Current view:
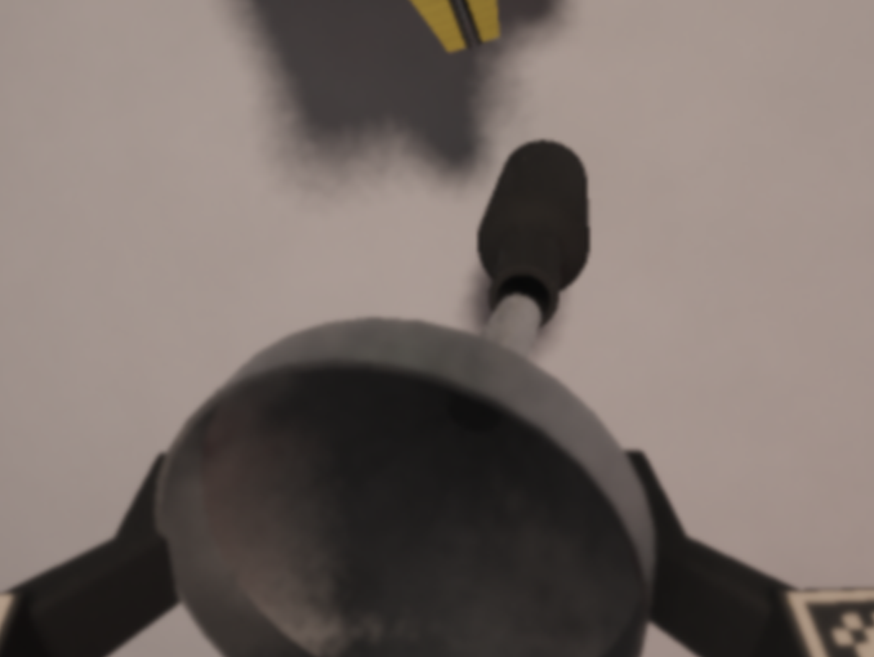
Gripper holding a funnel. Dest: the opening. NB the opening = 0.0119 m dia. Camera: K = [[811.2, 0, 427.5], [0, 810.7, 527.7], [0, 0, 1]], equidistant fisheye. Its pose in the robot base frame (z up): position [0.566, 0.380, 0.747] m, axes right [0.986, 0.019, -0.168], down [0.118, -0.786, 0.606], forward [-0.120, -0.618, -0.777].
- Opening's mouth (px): (523, 299)
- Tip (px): (518, 316)
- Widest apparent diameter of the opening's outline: 54 px
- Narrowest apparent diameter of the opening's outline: 50 px
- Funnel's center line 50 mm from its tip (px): (454, 449)
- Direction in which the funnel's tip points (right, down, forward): [0.27, -0.59, 0.76]
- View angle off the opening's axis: 22°
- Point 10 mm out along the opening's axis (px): (520, 316)
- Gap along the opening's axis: 21 mm
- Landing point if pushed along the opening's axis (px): (525, 278)
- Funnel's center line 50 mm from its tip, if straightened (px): (492, 454)

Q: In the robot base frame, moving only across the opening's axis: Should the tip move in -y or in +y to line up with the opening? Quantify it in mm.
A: -y, 5 mm

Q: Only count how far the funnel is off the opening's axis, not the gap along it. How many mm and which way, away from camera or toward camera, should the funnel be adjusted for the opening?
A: 5 mm away from the camera.

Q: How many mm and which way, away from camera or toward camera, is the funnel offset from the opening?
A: 5 mm toward the camera.

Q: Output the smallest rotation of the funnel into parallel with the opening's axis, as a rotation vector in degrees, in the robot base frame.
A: [0, 6, 0]

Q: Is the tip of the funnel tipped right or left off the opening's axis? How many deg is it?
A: Right, 6°

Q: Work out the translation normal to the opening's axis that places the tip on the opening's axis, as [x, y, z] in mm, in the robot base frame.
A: [-0.1, -4.9, 0.0]

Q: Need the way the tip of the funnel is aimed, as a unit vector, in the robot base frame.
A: [0.11, 0.00, -0.99]
